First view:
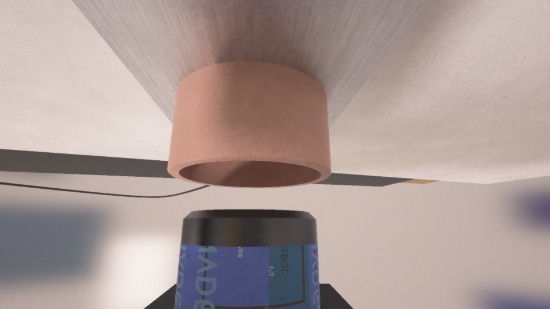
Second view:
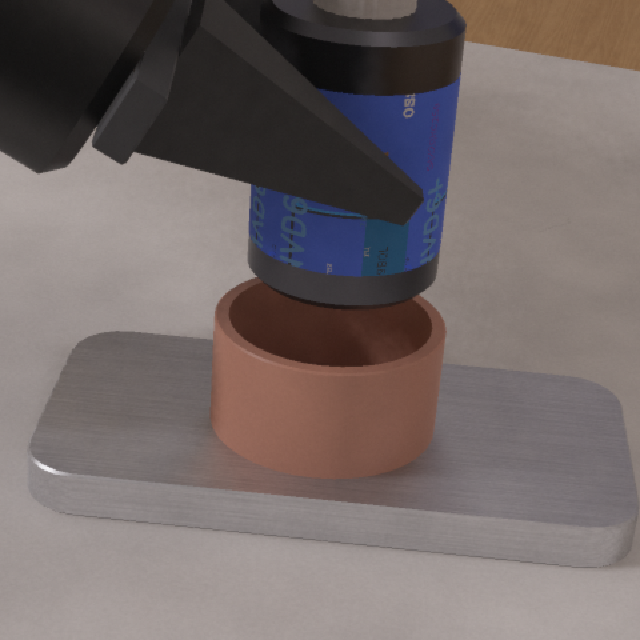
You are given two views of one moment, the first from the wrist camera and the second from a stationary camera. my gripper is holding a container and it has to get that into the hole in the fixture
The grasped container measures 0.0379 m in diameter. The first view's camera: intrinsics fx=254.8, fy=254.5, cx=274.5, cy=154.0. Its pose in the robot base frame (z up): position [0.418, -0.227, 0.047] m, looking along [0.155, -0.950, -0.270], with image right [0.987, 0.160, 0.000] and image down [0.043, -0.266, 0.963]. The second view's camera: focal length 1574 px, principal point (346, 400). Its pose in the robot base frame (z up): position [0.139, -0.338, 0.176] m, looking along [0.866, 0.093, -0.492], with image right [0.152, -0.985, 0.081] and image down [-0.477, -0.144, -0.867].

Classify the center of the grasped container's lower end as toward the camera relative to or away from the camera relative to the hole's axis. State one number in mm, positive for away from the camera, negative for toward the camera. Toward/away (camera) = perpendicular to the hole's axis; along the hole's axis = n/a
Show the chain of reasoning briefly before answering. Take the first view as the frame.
The first view: leading end at (251, 212), hole at (251, 177)
The second view: leading end at (341, 272), hole at (330, 318)
Let g be the gap along the axis, d the offset away from the first view's camera, and s the offset to the right in the first view
s ≈ 0.2 mm
In the first view it looks 10.5 mm out along the axis: 0.98 g + 0.18 d = 10.5
In the second view it looks 1.4 mm across the axis (right is positive): 1.0 d + 0.05 s = 1.4
Solving: g = 10.5 mm, d = 1.4 mm
Answer: 1.4

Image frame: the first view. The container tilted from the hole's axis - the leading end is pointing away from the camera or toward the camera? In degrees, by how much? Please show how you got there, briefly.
Leading end at (251, 212)
20 mm back along its center line: (249, 287)
If it were straight, that would be at (249, 287)
The difference has a component of 0.0 px toward the camera
At about 0.85 px/mm, that's 0.0 / 0.85 = 0.0 mm
Its back end leans asin(0.0 / 20) = 0° that way
Answer: 0 deg
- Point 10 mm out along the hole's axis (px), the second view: (334, 273)
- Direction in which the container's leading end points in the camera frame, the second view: [-0.08, 0.87, 0.49]
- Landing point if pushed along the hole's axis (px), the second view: (337, 318)
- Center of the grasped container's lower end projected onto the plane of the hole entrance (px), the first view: (252, 178)

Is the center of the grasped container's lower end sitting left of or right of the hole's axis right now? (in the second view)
Right

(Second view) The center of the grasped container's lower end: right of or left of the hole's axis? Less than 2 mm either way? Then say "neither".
neither
